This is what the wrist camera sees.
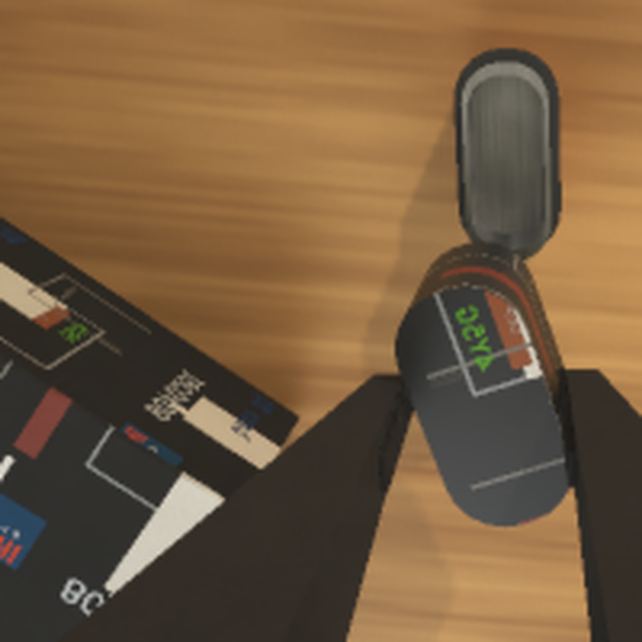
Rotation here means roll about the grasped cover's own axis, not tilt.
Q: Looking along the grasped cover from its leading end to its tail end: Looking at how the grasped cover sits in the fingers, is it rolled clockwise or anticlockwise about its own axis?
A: Clockwise

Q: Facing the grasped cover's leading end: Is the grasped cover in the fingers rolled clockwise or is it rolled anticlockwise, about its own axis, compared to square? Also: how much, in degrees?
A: 18° clockwise

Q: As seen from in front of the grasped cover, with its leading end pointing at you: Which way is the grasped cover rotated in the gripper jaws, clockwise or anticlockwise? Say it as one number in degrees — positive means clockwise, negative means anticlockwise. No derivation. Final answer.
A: +18

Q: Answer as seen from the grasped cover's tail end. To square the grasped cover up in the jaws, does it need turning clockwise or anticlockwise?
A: Clockwise

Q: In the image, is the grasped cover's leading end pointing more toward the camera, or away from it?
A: Away
